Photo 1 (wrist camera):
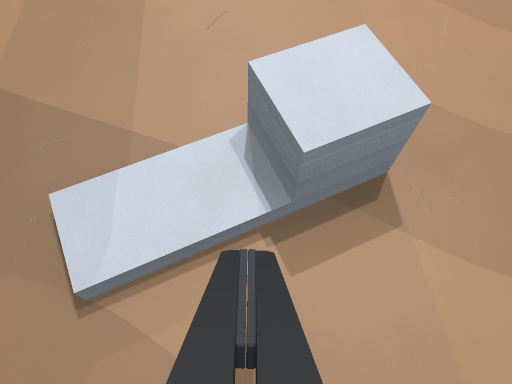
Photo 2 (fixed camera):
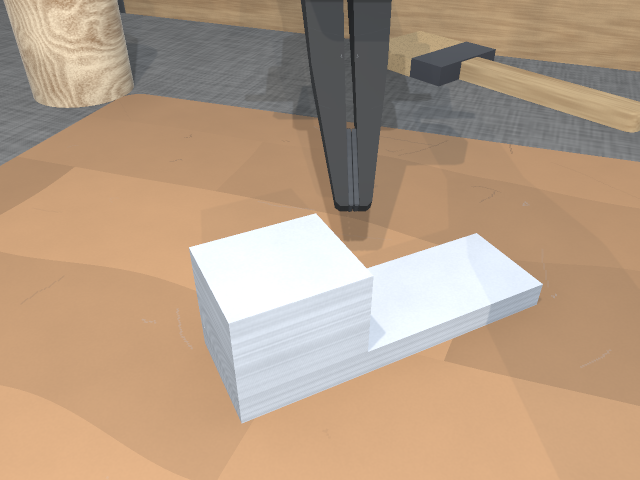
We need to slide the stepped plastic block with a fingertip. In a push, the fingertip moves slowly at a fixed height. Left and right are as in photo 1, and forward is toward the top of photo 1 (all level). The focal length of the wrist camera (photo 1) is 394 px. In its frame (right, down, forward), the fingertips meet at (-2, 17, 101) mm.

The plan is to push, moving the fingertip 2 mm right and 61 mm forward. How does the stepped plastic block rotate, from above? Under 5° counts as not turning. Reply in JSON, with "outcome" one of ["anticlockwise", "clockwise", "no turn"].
{"outcome": "clockwise"}
